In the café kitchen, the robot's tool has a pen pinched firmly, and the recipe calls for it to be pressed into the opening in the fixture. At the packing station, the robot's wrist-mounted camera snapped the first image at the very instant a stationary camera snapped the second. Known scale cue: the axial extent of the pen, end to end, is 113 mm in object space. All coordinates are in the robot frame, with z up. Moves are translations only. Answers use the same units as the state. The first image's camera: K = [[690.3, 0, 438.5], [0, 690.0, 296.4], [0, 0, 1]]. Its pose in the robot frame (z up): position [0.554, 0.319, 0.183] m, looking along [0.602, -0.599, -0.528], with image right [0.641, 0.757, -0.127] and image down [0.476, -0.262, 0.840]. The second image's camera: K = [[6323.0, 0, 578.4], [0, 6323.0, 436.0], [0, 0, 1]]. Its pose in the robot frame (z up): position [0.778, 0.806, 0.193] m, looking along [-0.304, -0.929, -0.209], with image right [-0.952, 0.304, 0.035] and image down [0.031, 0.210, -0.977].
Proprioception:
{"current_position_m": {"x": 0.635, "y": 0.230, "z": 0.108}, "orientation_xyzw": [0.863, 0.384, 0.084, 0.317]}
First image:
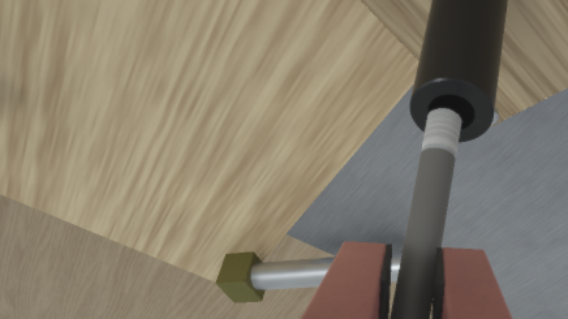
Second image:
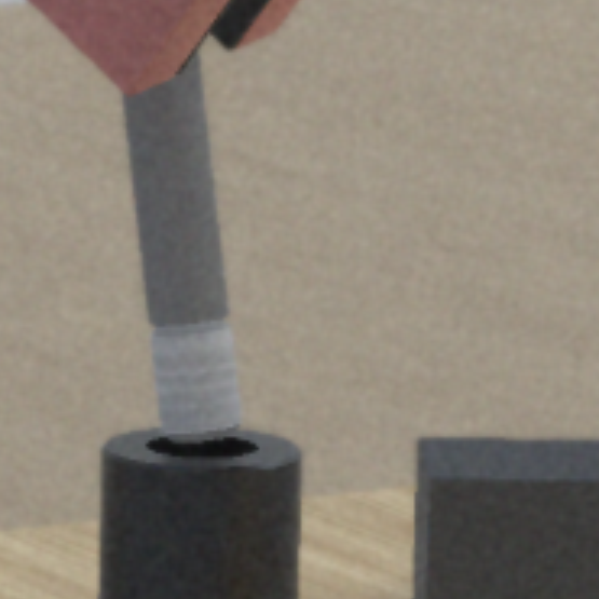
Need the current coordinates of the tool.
{"x": 0.635, "y": 0.230, "z": 0.108}

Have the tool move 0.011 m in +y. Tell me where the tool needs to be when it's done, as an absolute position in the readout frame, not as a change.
{"x": 0.635, "y": 0.241, "z": 0.108}

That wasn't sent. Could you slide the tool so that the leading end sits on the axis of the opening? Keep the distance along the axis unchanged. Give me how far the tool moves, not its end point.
{"x": 0.000, "y": 0.001, "z": 0.000}
